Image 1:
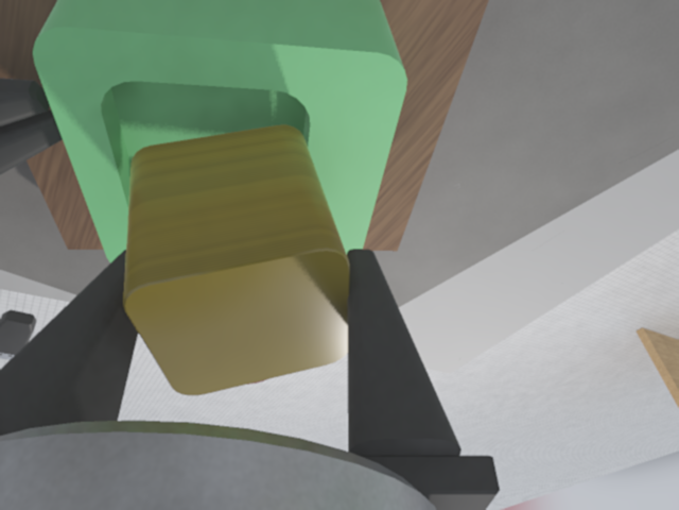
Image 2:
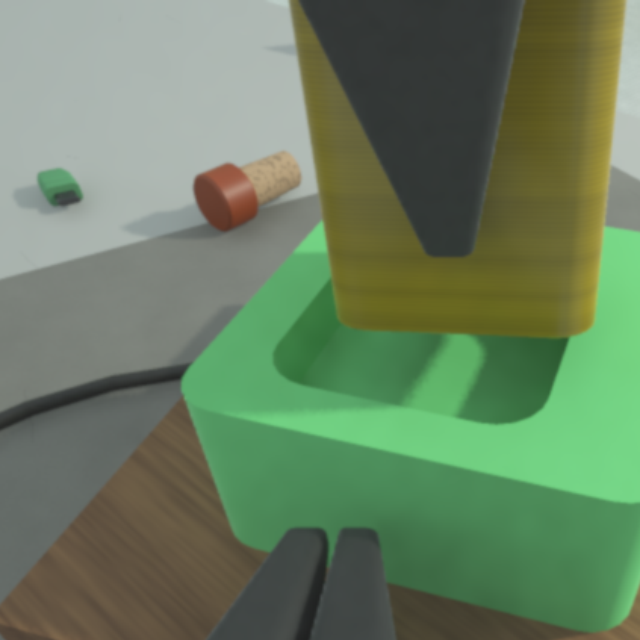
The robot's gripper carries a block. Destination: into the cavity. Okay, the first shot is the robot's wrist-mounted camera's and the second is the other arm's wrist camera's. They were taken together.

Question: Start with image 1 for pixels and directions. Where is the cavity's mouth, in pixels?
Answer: (213, 168)

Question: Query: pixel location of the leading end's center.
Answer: (232, 201)

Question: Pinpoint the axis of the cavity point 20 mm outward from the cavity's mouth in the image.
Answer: (209, 220)

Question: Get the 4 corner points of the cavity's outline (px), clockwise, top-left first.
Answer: (91, 78), (313, 92), (298, 230), (134, 228)

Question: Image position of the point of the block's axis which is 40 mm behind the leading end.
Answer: (250, 313)

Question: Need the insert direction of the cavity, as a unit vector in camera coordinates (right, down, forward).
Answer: [-0.11, -0.78, 0.61]

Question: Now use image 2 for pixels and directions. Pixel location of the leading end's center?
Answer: (475, 282)

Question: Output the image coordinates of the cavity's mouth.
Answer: (436, 322)

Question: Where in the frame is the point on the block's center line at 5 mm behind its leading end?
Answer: (475, 255)

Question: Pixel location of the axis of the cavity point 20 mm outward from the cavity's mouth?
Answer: (434, 219)

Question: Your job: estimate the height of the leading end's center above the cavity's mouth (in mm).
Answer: 7 mm

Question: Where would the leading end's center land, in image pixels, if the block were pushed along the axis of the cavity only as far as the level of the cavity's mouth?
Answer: (474, 314)

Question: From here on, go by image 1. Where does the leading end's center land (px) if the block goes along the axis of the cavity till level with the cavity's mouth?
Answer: (233, 185)

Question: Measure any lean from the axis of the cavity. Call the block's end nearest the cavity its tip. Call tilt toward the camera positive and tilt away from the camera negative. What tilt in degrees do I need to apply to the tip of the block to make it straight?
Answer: +6°

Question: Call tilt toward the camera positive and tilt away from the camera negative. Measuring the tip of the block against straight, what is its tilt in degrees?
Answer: -6°

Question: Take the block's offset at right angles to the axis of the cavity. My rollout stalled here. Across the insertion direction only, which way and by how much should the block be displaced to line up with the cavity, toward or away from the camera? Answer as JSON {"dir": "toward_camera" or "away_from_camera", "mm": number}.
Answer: {"dir": "toward_camera", "mm": 6}

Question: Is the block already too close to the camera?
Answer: No

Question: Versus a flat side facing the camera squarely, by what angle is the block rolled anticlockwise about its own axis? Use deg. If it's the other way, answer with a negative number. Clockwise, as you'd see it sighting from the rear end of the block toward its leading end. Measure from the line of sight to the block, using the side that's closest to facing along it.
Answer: 4

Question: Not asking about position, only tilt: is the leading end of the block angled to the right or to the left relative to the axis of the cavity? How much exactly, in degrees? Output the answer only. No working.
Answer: Left, 7°

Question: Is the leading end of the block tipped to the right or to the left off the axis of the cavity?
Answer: Left

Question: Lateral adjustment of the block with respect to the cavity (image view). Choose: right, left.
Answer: Left

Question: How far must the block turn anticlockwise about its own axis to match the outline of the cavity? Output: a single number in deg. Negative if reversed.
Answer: -9

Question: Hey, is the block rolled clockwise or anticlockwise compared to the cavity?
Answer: Anticlockwise

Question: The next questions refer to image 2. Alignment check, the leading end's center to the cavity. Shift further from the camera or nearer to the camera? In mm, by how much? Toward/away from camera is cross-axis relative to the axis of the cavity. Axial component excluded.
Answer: Nearer, 3 mm

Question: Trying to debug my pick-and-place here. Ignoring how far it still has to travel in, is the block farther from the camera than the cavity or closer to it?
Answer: Farther

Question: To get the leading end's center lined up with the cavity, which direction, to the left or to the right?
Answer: Left
